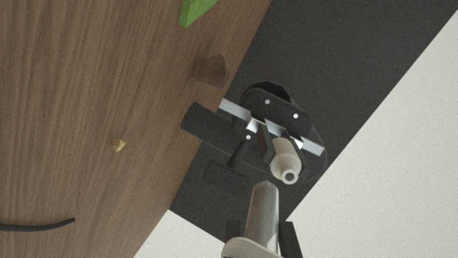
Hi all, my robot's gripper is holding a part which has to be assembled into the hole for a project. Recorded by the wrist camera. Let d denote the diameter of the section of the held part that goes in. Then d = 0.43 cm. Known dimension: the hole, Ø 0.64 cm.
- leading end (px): (266, 182)
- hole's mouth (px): (289, 176)
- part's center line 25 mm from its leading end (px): (264, 202)
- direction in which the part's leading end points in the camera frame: [0.18, -0.28, 0.94]
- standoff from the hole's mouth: 5.3 mm
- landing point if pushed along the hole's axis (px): (265, 178)
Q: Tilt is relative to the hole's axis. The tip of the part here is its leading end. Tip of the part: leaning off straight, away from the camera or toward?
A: Away
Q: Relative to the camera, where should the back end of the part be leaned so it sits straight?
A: Away from the camera
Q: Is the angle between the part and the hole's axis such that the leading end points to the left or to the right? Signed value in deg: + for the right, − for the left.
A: +7
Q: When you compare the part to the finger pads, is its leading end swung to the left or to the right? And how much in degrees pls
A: 8° right
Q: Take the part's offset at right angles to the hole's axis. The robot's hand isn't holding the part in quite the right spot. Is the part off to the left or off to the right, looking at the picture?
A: It's off to the left.
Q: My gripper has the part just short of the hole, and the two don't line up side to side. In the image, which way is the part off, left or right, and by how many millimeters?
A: Left, 15.9 mm
